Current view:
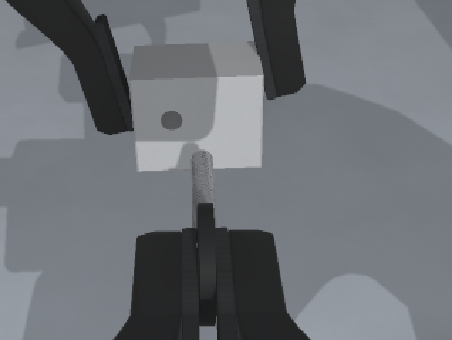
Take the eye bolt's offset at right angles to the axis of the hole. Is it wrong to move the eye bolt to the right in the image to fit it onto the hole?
Yes
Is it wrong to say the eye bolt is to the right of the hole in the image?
No
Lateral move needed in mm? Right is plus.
-5.9 mm
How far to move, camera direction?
1.0 mm away from the camera.
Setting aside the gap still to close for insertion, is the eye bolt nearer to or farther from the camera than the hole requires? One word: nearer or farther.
nearer
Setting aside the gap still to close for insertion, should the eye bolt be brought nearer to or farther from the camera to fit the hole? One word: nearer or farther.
farther
